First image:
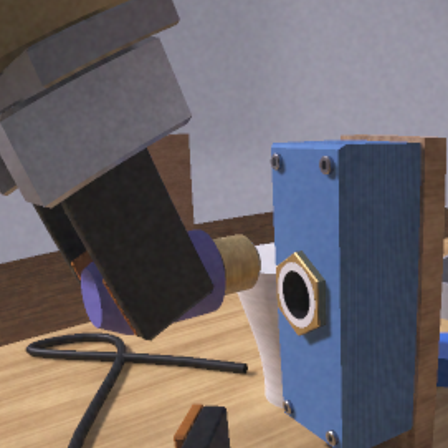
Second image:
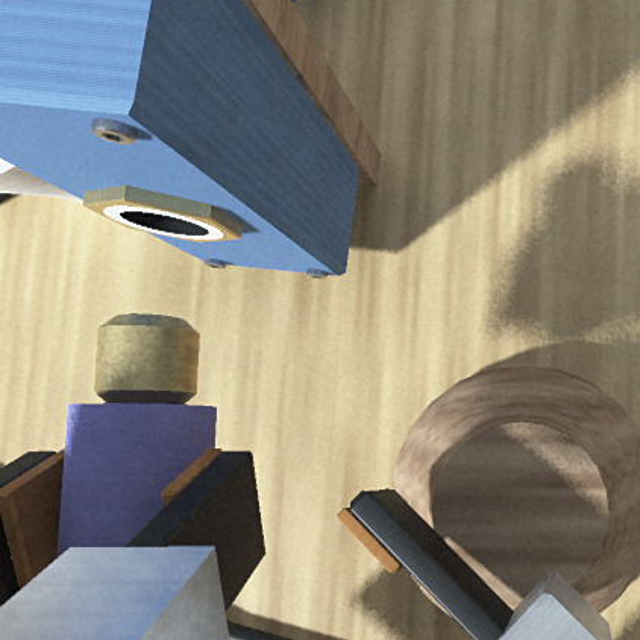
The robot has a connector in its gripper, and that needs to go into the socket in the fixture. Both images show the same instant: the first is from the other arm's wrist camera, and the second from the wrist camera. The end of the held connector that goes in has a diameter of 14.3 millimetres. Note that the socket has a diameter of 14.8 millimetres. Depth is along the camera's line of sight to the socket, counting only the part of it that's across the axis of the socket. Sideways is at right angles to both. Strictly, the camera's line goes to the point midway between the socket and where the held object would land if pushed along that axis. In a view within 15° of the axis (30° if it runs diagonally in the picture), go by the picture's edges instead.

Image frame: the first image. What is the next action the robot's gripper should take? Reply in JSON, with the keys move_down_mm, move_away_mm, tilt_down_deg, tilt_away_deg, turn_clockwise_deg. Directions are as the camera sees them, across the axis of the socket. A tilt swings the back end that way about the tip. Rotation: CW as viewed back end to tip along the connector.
{"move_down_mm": 12.0, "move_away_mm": 13.6, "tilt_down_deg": -2, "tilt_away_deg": 6, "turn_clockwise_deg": 0}
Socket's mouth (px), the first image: [295, 295]
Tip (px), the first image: [249, 260]
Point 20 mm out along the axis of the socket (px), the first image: [236, 309]
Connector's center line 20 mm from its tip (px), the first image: [181, 276]
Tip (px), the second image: [151, 318]
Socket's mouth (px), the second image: [165, 224]
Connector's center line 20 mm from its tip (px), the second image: [143, 444]
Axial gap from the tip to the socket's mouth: 19.6 mm
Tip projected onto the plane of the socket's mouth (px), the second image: [170, 201]
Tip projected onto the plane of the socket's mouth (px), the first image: [312, 248]
